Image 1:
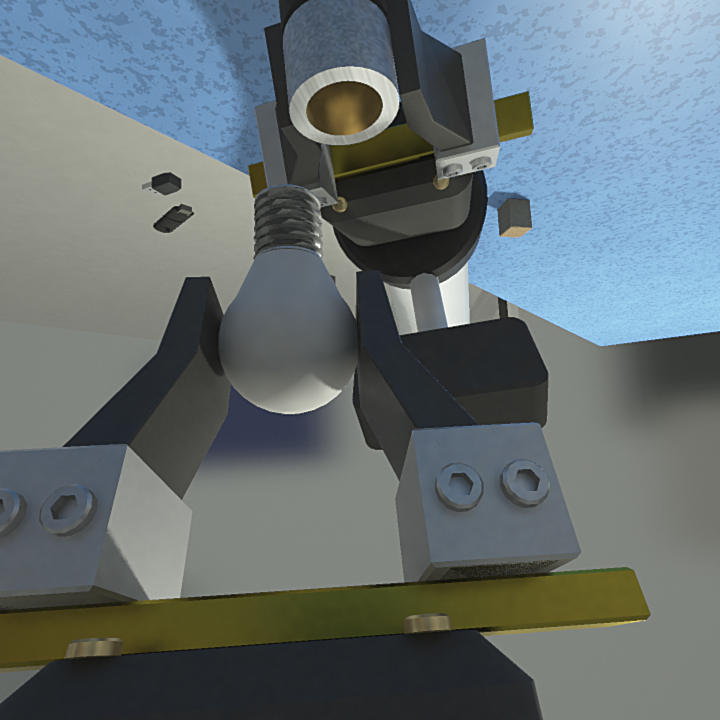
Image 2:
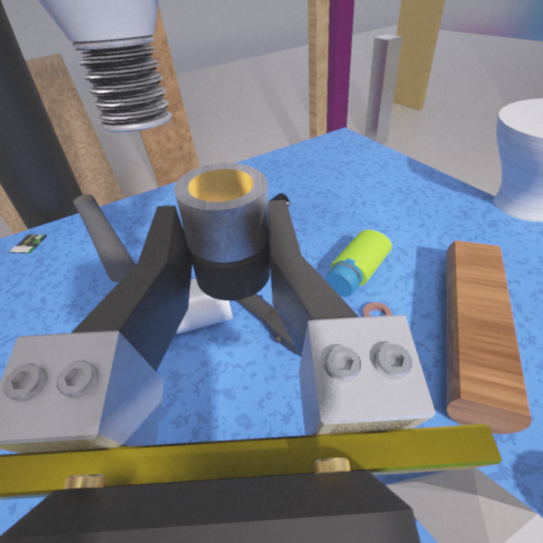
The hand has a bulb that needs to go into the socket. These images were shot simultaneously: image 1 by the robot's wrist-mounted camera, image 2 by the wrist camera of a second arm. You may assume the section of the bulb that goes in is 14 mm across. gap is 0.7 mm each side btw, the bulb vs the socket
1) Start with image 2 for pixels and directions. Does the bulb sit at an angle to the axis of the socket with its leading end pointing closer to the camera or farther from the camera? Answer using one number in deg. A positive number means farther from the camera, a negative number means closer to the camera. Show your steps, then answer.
If it were straight, the bulb would be seen about 72° from end-on
It's seen about 78° from end-on
Its rear end leans 78 - 72 = 6° farther from the camera, so its leading end points closer to the camera
So: -6
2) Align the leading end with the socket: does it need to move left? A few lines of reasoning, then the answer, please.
Leading end at (137, 122), socket at (221, 184)
Gap along the axis ≈ 15.4 mm
Pushed straight in, it lands at (157, 191)
Its miss has a component of 63.9 px left
Scale that way ≈ 4.35 px/mm
Offset = 63.9 / 4.35 = 14.7 mm
So: No
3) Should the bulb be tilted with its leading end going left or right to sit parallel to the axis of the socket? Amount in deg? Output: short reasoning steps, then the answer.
Leading end at (137, 122)
10 mm back along its center line: (120, 64)
If it were straight, that would be at (121, 65)
The difference has a component of 0.5 px left
At about 5.82 px/mm, that's 0.5 / 5.82 = 0.1 mm
Its rear end leans asin(0.1 / 10) = 1° that way, so its leading end points right
So: Left, 1 degree
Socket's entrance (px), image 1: (344, 110)
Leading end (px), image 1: (287, 203)
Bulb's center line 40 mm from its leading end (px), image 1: (291, 394)
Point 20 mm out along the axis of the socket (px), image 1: (355, 204)
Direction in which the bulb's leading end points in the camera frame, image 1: [-0.05, -0.97, 0.22]
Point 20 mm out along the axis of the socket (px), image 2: (208, 91)
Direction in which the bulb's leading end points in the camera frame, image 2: [0.06, 0.78, 0.62]
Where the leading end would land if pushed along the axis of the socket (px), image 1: (281, 135)
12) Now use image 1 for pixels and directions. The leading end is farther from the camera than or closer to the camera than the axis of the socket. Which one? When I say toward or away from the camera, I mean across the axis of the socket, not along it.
Farther
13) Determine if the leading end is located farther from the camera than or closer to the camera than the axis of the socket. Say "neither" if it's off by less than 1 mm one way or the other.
Farther
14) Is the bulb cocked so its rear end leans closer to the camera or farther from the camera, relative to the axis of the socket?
Closer
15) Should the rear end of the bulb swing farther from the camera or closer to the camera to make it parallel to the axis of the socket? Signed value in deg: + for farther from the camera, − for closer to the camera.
5
